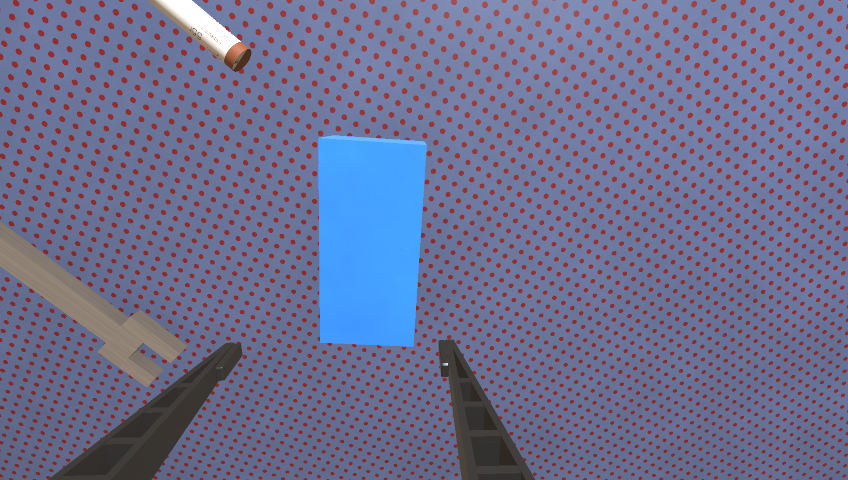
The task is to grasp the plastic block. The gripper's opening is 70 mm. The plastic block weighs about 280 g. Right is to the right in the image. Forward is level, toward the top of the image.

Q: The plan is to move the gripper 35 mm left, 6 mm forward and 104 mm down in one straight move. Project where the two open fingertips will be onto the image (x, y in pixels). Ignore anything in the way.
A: (253, 246) and (370, 245)

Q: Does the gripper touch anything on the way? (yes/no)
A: yes

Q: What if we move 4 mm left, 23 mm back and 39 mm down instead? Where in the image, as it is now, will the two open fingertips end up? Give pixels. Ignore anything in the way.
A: (273, 347) and (423, 345)

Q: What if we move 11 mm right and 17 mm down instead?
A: (286, 325) and (462, 322)

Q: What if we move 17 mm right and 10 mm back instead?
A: (293, 372) and (484, 369)

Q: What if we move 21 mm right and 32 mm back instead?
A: (310, 421) and (492, 418)

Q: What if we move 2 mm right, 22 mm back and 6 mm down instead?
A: (262, 390) and (442, 386)

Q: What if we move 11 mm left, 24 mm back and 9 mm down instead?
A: (230, 391) and (407, 387)
